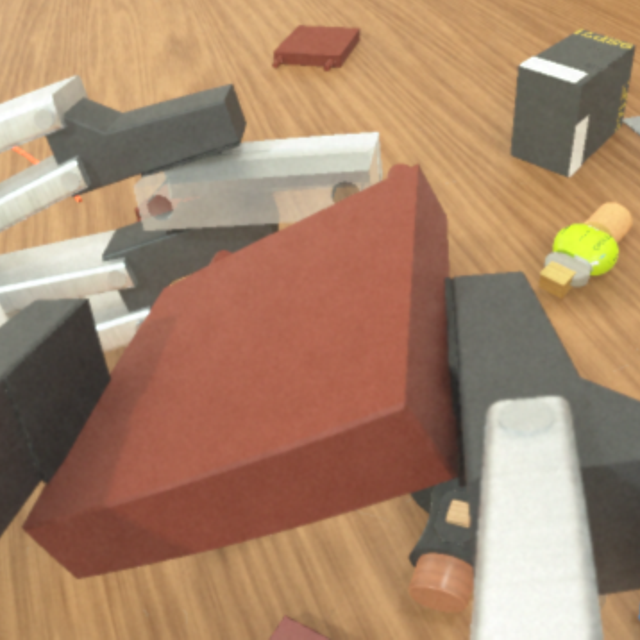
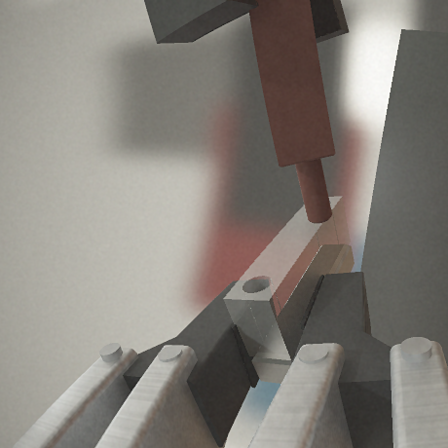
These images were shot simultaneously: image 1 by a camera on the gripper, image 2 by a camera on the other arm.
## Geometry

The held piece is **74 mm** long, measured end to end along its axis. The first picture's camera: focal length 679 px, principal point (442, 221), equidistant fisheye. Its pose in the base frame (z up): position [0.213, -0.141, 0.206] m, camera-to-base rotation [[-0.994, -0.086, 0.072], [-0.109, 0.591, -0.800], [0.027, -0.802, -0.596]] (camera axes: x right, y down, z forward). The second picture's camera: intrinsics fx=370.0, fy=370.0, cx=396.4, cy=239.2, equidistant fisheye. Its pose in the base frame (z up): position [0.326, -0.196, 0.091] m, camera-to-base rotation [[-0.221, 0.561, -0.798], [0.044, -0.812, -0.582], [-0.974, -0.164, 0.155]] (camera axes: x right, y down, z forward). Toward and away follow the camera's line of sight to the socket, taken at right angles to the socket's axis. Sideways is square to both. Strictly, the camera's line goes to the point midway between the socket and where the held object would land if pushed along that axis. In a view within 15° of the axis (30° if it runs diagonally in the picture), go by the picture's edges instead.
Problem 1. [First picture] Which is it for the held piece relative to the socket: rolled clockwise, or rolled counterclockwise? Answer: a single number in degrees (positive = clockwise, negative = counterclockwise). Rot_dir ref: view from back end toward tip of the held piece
-23
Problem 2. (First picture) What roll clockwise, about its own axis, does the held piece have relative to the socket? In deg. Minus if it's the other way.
-23
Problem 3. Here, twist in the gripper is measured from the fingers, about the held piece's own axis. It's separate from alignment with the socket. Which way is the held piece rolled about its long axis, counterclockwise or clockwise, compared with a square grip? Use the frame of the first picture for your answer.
Counterclockwise
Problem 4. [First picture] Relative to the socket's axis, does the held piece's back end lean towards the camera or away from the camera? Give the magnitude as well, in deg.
1 degree towards
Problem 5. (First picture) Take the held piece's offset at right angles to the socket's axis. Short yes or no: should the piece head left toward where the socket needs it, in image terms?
Yes
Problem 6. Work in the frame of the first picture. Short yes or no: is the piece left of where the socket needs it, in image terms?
No
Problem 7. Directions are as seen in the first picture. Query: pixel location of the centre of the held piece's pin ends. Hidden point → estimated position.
(309, 219)
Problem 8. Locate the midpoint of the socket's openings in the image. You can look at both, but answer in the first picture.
(249, 201)
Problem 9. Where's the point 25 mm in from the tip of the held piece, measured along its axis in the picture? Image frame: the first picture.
(284, 284)
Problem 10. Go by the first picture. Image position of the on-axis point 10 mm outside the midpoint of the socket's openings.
(236, 223)
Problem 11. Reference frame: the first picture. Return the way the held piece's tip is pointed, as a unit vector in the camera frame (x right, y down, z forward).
[-0.01, -0.42, 0.91]
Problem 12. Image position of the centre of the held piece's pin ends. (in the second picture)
(315, 192)
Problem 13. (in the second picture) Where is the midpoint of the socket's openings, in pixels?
(293, 236)
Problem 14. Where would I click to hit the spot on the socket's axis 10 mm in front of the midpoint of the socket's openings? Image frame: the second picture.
(284, 197)
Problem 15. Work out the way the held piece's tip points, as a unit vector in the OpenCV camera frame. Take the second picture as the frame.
[0.13, 0.89, 0.44]
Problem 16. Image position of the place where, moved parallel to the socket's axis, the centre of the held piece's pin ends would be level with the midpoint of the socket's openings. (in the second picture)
(319, 212)
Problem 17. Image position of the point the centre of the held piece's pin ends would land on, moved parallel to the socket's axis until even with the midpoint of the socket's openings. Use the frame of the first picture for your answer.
(314, 207)
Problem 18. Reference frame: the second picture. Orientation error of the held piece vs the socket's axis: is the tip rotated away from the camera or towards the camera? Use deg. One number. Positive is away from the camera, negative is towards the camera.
-1
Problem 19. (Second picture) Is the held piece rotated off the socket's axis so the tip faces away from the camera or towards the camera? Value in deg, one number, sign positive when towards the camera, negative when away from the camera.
+1
